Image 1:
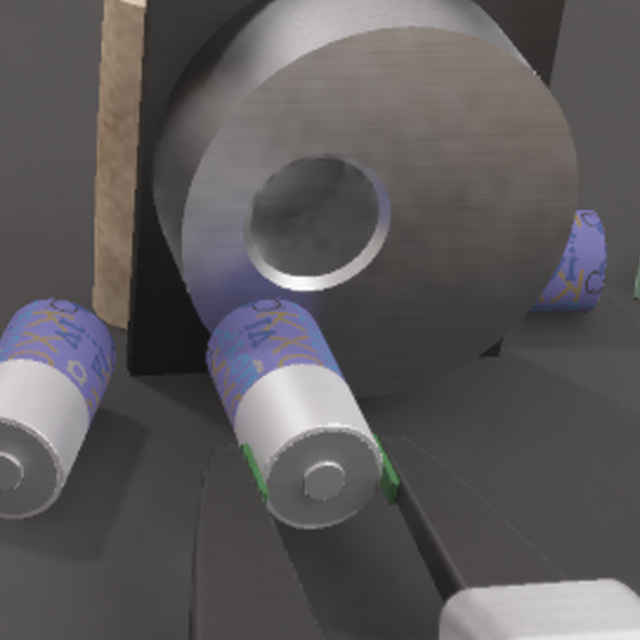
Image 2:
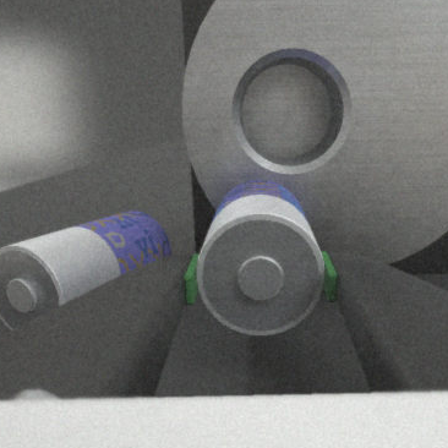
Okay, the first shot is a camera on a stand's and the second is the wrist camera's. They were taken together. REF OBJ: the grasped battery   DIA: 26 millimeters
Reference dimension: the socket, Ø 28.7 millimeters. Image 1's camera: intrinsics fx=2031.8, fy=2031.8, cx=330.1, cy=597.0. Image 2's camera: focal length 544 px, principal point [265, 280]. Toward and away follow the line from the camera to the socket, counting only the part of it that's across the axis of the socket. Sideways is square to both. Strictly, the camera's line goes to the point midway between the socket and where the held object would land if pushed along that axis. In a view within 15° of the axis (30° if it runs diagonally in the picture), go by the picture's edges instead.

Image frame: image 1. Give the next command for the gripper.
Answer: Shift the grasped battery 22.7 mm right and 22.6 mm to the near side. Then push it straight in.
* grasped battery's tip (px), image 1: [263, 348]
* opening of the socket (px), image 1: [317, 223]
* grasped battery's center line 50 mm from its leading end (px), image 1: [322, 478]
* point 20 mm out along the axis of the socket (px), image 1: [343, 270]
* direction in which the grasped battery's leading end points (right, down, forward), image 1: [-0.27, -0.62, 0.74]
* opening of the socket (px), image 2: [291, 113]
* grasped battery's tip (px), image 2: [259, 225]
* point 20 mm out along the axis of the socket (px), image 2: [297, 114]
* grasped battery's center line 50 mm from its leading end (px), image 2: [260, 277]
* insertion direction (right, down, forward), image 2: [-0.01, -0.30, 0.95]
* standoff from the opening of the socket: 0.1 mm
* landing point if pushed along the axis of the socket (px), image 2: [259, 225]
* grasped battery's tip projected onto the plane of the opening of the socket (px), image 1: [263, 348]
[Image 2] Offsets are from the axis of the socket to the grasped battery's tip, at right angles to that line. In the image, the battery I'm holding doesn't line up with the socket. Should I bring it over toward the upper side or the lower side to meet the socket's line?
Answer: upper
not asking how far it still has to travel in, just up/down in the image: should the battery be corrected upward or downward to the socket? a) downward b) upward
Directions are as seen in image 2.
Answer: b
